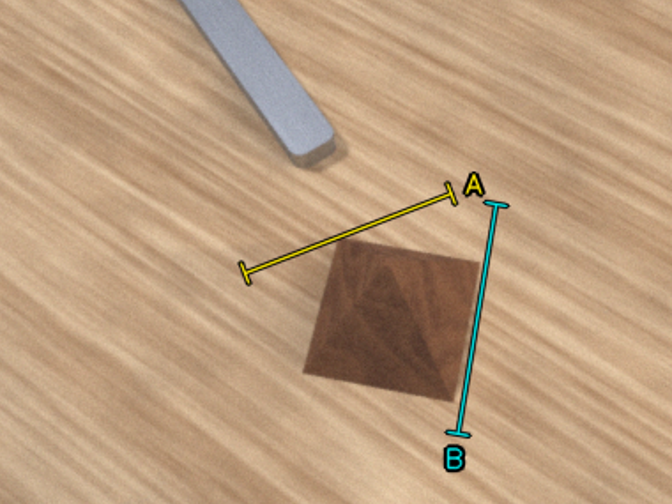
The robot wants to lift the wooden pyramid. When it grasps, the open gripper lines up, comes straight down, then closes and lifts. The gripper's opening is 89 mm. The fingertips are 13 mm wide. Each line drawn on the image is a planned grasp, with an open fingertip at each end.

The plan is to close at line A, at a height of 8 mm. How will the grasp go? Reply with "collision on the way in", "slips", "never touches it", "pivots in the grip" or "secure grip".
slips
